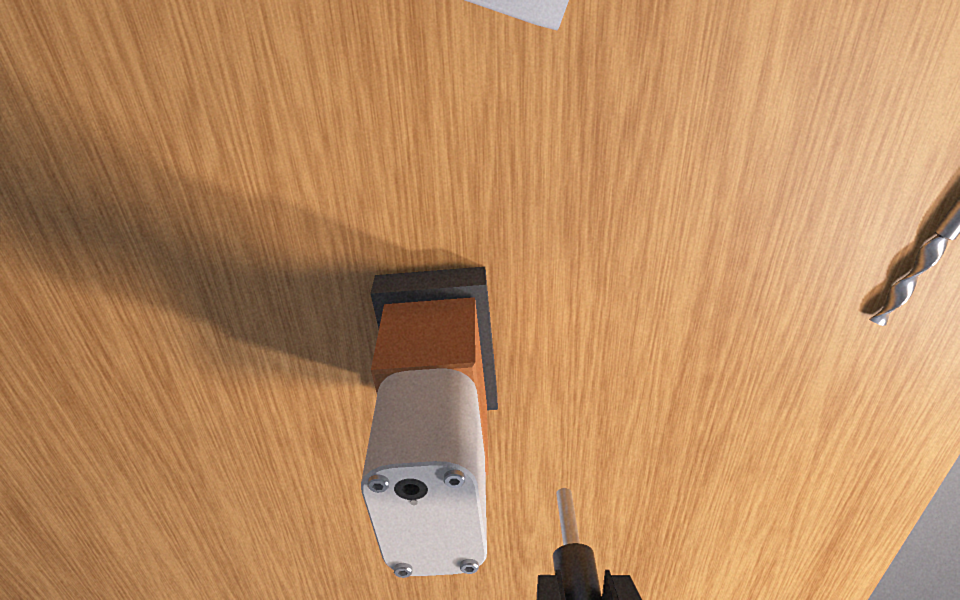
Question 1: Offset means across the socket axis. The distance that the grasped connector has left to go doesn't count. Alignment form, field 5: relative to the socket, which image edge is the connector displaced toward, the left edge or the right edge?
Right edge

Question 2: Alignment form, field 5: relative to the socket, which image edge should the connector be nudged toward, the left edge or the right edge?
Left edge

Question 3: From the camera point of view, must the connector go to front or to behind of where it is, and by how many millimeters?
To front, 2 mm

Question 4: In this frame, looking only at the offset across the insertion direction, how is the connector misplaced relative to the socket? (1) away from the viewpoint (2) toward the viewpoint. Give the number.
1
